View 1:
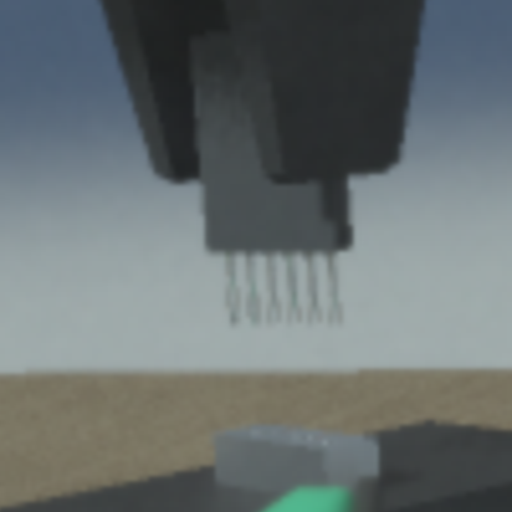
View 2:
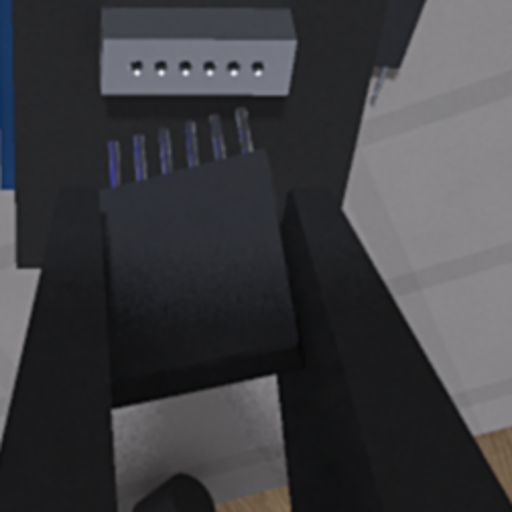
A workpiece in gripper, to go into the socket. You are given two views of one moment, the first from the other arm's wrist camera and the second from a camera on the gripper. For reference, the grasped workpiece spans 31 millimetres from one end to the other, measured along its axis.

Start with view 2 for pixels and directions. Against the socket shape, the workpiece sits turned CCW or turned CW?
CCW
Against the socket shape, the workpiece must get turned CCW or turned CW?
CW
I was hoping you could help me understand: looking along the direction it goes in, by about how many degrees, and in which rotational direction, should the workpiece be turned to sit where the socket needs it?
20° clockwise
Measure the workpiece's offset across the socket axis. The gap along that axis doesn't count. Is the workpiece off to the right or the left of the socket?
It's off to the left.
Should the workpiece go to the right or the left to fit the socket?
It should go to the right.
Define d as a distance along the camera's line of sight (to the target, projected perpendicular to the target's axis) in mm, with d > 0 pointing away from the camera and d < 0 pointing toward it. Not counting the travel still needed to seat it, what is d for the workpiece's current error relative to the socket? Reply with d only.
-3.0
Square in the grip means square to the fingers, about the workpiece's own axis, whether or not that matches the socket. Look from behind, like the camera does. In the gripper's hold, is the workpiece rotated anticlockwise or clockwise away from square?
It's rotated anticlockwise by 20 degrees.
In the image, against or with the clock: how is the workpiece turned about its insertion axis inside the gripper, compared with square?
against the clock
